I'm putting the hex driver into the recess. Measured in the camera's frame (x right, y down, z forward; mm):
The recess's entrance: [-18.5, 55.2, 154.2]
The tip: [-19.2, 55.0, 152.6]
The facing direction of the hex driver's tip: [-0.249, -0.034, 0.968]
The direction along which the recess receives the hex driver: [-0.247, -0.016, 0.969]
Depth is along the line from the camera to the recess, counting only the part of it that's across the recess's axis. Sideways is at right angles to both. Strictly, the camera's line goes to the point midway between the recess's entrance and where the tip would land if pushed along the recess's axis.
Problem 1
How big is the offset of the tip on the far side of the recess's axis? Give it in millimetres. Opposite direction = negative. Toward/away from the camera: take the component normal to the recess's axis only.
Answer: -1
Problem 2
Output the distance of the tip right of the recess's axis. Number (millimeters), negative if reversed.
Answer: -1
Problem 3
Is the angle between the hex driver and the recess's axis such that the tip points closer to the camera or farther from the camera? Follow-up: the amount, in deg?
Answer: closer, 1°
